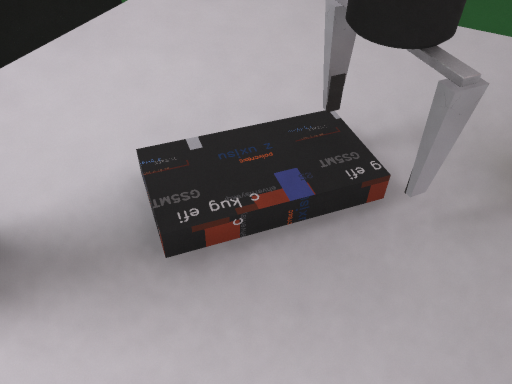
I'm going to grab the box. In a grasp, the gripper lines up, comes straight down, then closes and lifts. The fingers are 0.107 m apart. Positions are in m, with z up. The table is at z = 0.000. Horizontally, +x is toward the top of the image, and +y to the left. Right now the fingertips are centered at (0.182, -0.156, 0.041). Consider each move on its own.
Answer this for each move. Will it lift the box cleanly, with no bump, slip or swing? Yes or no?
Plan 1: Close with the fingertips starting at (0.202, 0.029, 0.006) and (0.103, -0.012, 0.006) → Yes
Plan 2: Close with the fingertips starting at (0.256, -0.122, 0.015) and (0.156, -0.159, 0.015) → Yes
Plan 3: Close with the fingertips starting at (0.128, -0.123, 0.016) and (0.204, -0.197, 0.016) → No
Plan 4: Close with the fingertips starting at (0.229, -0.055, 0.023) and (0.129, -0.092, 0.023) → Yes
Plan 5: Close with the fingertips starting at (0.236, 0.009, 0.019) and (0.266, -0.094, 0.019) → No
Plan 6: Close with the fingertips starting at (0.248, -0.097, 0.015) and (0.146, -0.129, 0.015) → Yes
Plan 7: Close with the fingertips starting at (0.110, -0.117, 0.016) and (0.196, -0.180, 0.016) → No
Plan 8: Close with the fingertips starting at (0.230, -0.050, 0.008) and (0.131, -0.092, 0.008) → Yes
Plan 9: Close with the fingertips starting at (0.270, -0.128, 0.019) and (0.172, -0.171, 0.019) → No
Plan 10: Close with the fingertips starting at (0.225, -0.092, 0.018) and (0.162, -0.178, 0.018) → No
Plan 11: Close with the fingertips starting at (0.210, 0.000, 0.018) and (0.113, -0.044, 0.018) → Yes
